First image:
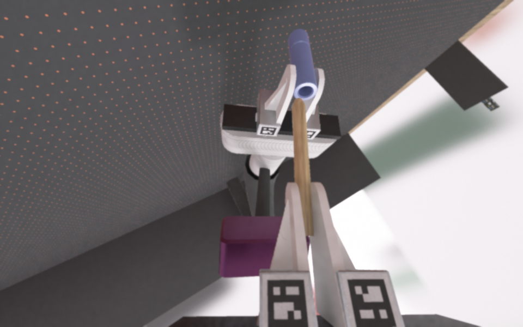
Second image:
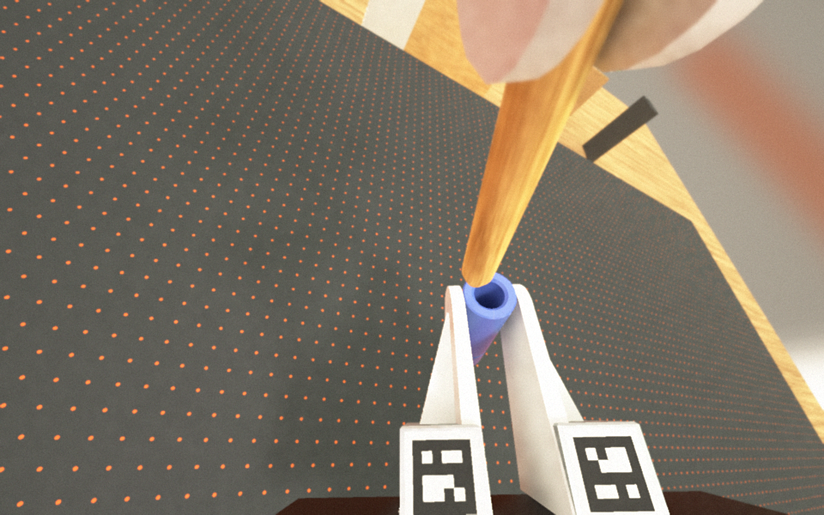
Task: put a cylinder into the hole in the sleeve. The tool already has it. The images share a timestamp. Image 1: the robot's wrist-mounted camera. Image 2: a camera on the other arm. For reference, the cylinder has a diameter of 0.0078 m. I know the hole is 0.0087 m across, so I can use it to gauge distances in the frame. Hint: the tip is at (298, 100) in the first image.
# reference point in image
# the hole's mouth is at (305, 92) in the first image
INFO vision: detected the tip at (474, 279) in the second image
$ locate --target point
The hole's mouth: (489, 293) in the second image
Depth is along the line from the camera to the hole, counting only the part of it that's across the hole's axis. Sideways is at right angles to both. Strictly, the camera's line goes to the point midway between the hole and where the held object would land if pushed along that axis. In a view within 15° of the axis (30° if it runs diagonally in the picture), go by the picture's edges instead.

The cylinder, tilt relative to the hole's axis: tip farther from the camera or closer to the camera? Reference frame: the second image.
Farther
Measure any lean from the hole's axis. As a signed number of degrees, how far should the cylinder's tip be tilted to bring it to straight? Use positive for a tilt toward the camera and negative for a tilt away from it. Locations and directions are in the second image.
+5°
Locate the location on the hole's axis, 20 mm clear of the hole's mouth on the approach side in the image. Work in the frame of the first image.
(309, 117)
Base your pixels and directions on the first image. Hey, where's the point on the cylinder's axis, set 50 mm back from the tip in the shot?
(302, 179)
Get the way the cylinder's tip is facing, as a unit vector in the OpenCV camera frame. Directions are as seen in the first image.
[0.03, -0.93, 0.35]
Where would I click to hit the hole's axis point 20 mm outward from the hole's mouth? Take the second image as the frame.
(508, 253)
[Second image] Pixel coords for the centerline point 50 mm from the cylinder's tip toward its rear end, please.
(541, 88)
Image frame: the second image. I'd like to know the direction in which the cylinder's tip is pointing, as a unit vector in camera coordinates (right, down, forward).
[0.04, 0.49, 0.87]
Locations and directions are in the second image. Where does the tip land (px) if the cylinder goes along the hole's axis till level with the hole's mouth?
(470, 293)
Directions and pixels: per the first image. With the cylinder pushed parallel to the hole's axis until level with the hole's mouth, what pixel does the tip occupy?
(297, 90)
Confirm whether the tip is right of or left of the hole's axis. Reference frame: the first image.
Left
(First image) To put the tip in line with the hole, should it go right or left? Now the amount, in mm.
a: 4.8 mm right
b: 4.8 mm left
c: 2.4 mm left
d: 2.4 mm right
a
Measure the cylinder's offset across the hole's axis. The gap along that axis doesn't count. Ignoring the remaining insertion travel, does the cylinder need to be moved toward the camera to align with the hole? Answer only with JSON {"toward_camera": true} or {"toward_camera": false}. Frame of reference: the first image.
{"toward_camera": false}
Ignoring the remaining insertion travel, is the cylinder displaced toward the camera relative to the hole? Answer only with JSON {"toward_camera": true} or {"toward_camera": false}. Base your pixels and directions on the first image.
{"toward_camera": true}
